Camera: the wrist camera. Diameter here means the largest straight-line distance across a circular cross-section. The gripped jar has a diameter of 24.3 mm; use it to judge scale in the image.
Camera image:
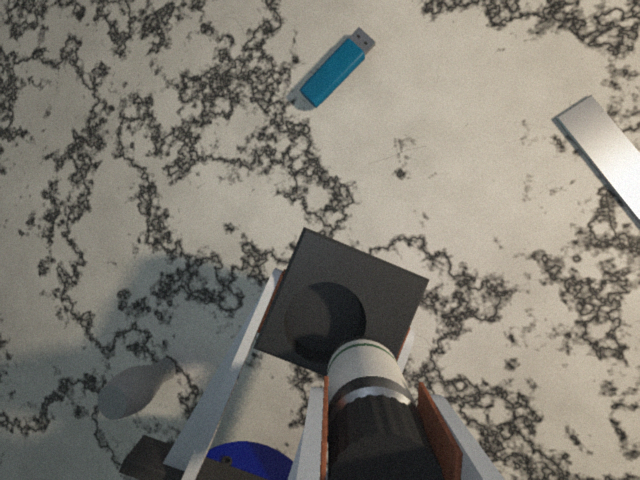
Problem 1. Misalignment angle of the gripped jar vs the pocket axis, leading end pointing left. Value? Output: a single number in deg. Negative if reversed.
-5.6

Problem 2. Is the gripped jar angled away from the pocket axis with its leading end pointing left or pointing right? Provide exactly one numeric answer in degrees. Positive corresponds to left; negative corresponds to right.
-5.6

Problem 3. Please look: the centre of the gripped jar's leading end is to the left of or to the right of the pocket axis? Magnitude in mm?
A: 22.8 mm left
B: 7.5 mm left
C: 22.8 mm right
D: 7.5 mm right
D

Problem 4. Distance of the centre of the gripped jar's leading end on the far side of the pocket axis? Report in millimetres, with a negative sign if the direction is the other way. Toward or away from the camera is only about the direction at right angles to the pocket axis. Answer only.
18.7

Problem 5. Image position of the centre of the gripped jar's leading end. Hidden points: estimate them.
(361,366)

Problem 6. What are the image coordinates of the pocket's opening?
(325,323)

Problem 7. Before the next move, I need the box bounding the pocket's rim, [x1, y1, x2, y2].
[283, 282, 366, 363]

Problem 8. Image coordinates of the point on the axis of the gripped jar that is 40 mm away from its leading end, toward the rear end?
(381,464)

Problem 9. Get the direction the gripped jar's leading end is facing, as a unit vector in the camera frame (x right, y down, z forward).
[0.04, -0.07, 1.00]

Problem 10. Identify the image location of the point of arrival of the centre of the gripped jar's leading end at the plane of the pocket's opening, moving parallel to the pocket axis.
(360,364)

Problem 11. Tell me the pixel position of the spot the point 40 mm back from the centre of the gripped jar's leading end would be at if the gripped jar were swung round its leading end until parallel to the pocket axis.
(397,456)
